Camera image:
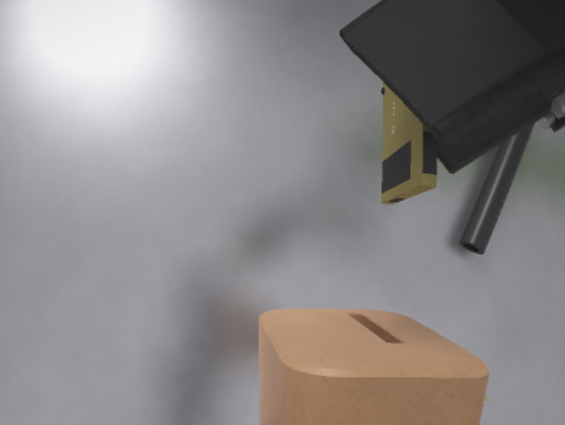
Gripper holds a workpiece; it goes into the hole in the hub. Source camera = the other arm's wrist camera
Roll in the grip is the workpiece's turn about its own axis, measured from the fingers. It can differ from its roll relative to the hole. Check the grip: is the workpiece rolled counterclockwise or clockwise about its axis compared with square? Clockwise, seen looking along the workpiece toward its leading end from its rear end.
counterclockwise

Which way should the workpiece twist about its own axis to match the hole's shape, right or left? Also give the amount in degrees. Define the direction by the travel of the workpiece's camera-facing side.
6.9° right

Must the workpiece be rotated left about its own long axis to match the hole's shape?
no

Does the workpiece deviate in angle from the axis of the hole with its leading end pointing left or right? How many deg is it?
0.9° right

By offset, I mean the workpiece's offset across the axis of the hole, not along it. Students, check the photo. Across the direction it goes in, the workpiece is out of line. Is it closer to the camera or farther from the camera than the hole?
Closer

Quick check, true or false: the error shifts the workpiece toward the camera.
True

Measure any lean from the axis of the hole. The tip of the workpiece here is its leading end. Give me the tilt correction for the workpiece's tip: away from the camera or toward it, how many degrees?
Away from the camera, 5.1°

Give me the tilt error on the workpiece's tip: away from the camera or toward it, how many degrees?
Toward the camera, 5.1°
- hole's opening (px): x=373, y=325
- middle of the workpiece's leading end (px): x=405, y=196
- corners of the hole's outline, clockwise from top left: x=346, y=312, x=361, y=313, x=405, y=342, x=387, y=342
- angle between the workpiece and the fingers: 50.4°
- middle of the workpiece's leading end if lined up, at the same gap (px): x=381, y=198
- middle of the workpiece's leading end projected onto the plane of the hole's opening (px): x=394, y=341
